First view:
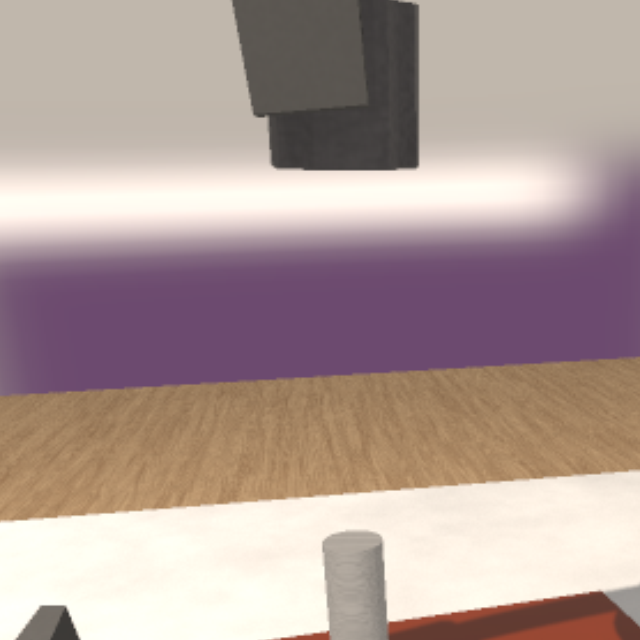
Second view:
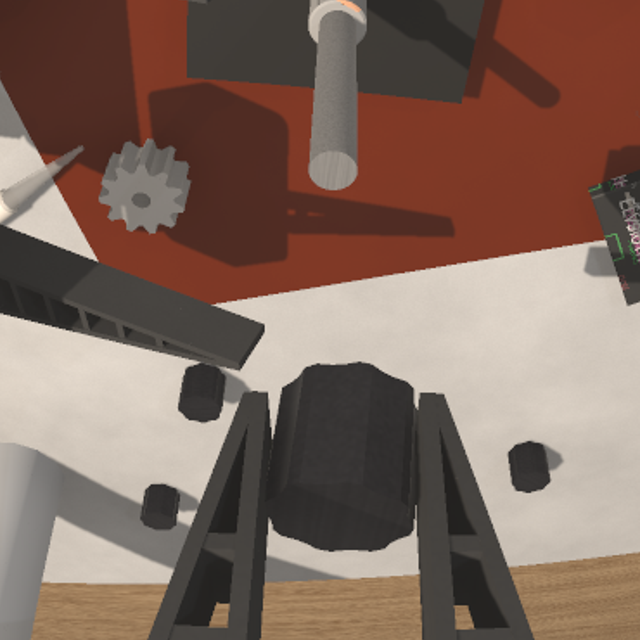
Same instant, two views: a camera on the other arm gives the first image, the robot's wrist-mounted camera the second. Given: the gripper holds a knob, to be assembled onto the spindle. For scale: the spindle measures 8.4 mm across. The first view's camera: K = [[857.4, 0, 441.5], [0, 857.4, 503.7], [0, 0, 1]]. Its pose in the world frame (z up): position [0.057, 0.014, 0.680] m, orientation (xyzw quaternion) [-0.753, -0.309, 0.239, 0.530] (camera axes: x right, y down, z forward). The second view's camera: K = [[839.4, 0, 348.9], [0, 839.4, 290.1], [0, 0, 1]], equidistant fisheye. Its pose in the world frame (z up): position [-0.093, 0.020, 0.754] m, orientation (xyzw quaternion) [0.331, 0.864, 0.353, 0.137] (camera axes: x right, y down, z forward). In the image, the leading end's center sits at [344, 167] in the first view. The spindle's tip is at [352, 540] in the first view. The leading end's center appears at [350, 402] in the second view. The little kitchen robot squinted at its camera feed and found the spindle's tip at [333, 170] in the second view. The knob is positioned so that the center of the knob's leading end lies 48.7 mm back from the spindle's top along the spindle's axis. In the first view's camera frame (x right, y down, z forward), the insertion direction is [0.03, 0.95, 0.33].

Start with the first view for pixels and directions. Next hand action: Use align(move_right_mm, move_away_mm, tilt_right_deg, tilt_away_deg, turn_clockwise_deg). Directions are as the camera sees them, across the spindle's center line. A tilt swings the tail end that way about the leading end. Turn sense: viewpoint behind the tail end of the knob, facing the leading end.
align(-2.3, -2.9, -2, 5, 0)
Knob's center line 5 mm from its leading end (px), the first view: [343, 123]
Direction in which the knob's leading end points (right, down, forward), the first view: [-0.01, 0.92, 0.40]
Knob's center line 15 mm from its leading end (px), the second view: [339, 501]
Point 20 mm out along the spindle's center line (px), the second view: [330, 247]
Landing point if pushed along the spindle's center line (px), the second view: [350, 180]
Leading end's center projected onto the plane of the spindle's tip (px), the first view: [367, 532]
